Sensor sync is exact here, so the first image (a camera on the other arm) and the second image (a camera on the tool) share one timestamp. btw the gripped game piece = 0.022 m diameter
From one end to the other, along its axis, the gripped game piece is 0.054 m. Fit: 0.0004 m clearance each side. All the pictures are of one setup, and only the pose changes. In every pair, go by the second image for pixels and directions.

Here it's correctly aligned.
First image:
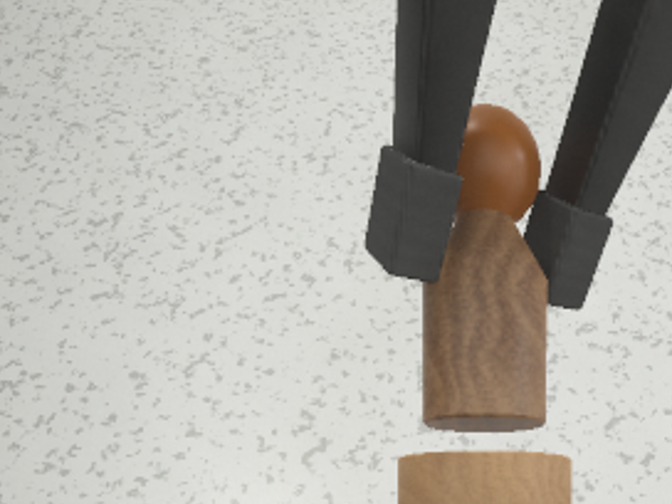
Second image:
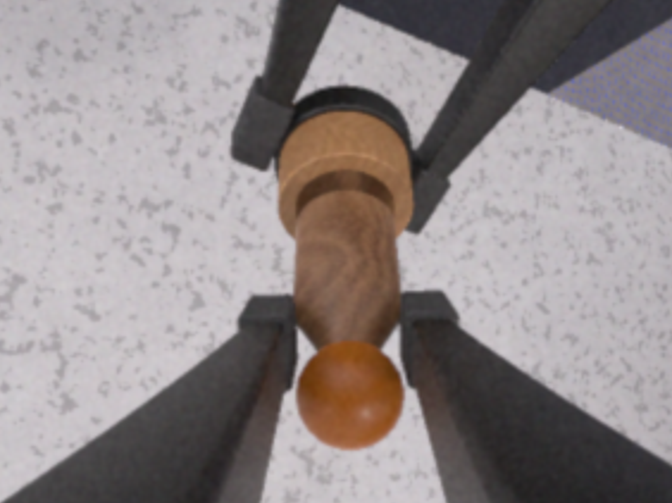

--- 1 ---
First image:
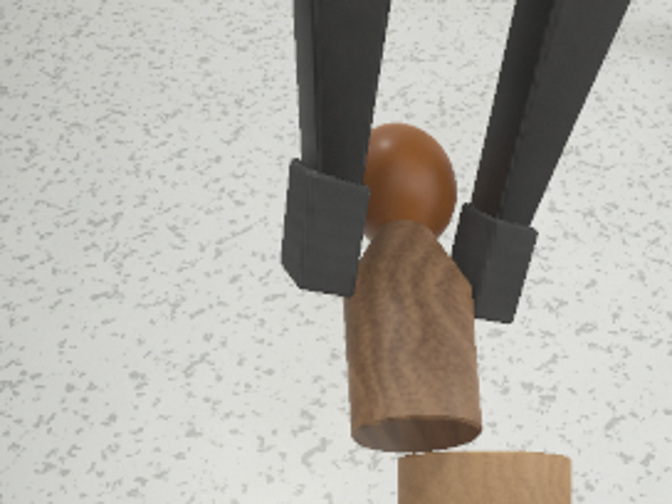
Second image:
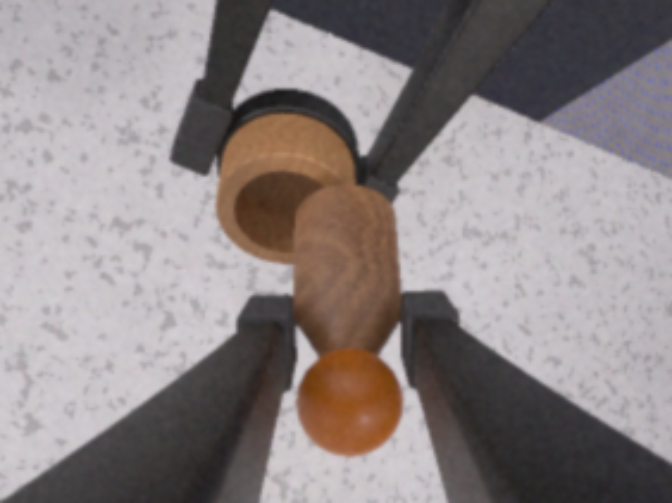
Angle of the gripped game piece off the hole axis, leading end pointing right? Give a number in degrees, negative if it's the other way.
-0.4
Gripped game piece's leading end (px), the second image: (345, 219)
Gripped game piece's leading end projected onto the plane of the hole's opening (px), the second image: (345, 210)
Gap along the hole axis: 3 mm
